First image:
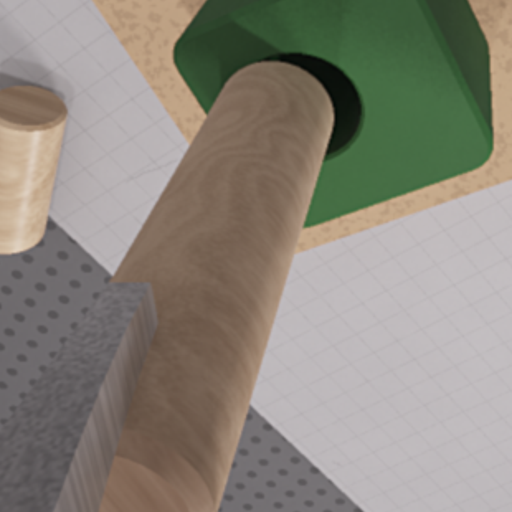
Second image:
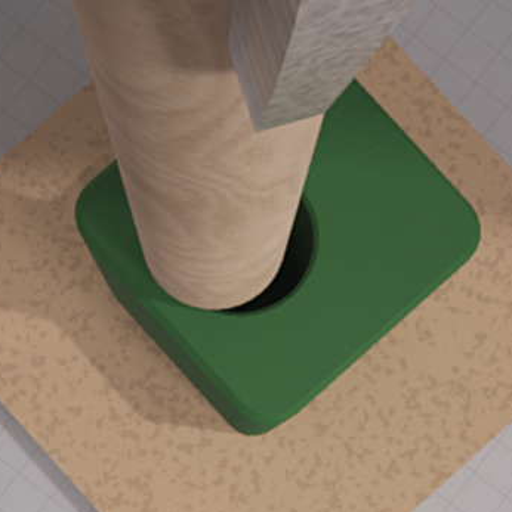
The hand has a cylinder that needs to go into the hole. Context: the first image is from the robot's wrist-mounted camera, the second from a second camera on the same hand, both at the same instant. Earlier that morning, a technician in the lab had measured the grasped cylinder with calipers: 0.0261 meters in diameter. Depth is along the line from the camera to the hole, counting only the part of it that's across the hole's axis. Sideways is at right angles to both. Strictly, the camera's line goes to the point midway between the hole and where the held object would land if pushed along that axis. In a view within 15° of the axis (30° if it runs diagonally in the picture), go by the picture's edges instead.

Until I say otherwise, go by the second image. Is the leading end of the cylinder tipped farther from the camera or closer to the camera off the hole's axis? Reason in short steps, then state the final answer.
If it were straight, the cylinder would be seen about 17° from end-on
It's seen about 19° from end-on
Its back end leans 19 - 17 = 2° farther from the camera, so its leading end points closer to the camera
So: Closer
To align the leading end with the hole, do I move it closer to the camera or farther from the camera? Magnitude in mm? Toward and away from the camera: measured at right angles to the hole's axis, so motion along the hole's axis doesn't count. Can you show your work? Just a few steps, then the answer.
The second image: leading end at (213, 243), hole at (239, 237)
The first image: leading end at (278, 109), hole at (300, 109)
Let g be the gap along the axis, d the offset away from the second image's camera, and s the offset to the right in the second image
s ≈ -4.7 mm
In the second image it looks -1.7 mm out along the axis: 0.3 g + 0.95 d + 0.05 s = -1.7
In the first image it looks 1.6 mm out along the axis: 0.54 g - 0.84 d + 0.02 s = 1.6
Solving: g = 0.5 mm, d = -1.7 mm
So: Farther, 1.7 mm
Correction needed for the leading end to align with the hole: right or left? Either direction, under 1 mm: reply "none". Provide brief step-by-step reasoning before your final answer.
Leading end at (213, 243), hole at (239, 237)
Gap along the axis ≈ 0.5 mm
Pushed straight in, it lands at (213, 243)
Its miss has a component of 25.1 px left
Scale that way ≈ 5.36 px/mm
Offset = 25.1 / 5.36 = 4.7 mm
So: Right
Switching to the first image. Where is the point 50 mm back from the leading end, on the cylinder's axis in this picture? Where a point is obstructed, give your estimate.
(217, 248)
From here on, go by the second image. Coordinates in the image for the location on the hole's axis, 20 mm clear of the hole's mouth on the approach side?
(244, 198)
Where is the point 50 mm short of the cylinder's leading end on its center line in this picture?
(213, 101)
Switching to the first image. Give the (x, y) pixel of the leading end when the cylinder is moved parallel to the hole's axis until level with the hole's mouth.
(278, 108)
